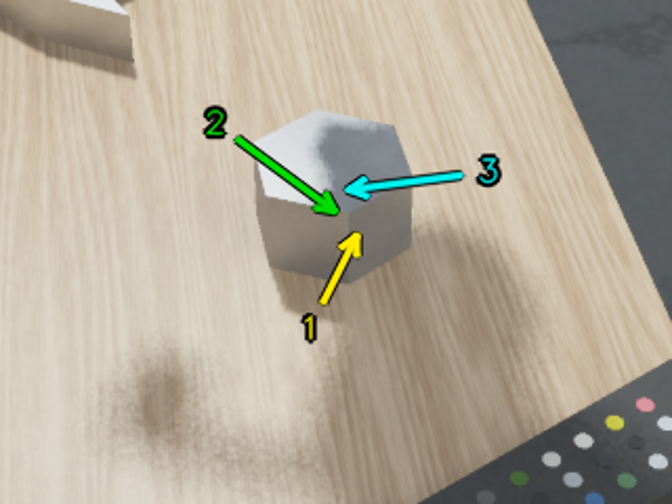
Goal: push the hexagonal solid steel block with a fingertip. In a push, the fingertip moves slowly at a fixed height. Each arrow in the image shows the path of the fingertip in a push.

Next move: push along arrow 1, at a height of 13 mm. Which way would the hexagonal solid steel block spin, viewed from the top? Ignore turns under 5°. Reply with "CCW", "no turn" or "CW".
CCW
